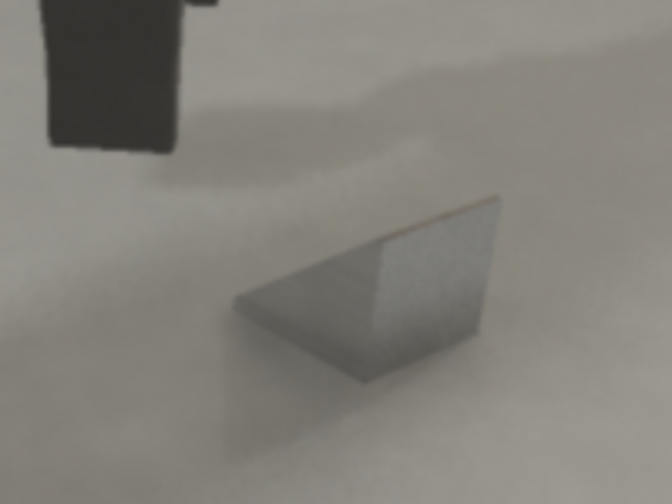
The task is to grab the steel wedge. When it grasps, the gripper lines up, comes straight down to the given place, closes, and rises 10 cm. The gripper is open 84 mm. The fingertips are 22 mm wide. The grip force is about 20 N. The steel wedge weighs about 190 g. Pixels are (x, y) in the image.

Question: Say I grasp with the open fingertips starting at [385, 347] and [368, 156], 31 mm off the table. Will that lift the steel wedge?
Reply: No.
